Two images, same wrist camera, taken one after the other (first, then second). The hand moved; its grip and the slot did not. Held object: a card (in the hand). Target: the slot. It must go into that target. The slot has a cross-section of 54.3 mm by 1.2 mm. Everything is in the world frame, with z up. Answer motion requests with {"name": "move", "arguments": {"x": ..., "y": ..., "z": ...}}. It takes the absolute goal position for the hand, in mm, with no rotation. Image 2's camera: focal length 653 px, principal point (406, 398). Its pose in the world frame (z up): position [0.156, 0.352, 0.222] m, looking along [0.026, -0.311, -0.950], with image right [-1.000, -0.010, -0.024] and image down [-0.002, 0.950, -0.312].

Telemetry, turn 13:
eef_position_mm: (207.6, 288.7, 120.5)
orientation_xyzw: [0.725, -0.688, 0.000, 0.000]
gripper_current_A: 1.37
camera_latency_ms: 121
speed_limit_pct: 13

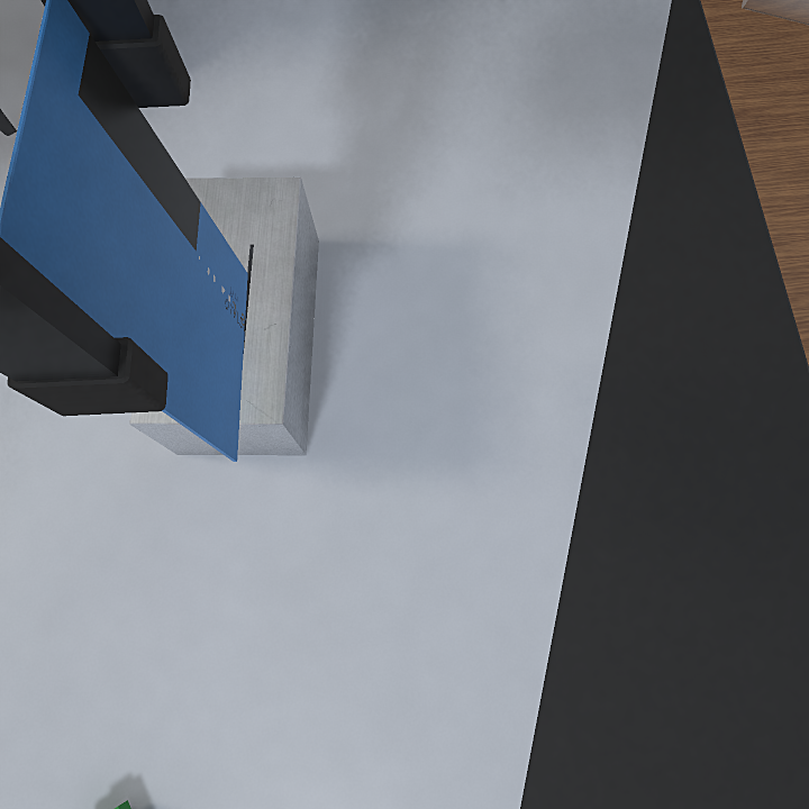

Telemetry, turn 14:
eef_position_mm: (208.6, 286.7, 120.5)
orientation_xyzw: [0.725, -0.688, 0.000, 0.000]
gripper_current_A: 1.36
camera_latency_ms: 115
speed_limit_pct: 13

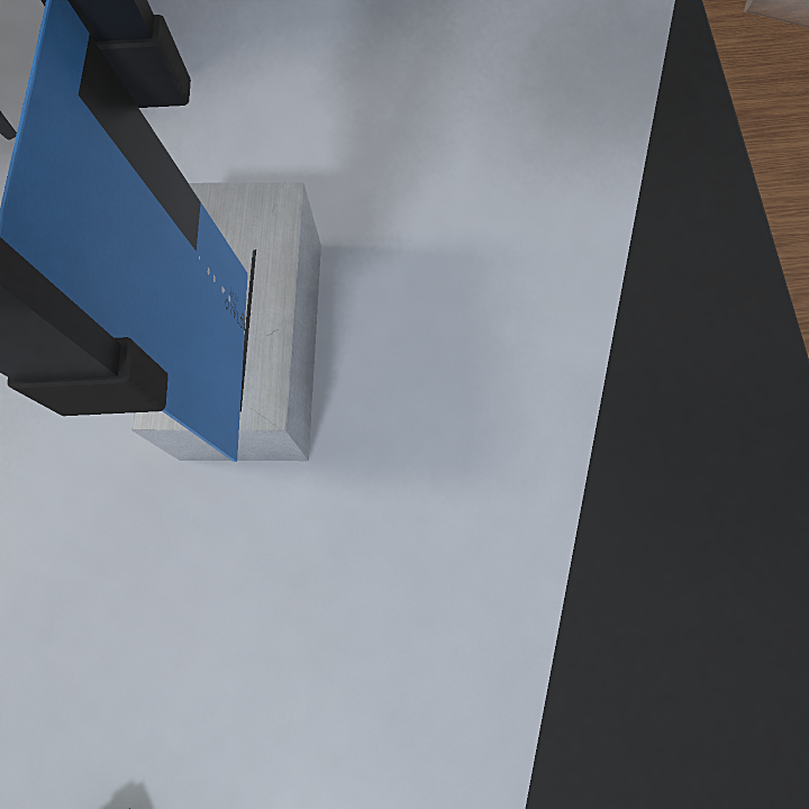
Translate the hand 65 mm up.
{"name": "move", "arguments": {"x": 208.6, "y": 286.7, "z": 185.5}}
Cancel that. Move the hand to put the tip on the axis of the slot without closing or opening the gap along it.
{"name": "move", "arguments": {"x": 214.9, "y": 265.9, "z": 120.5}}
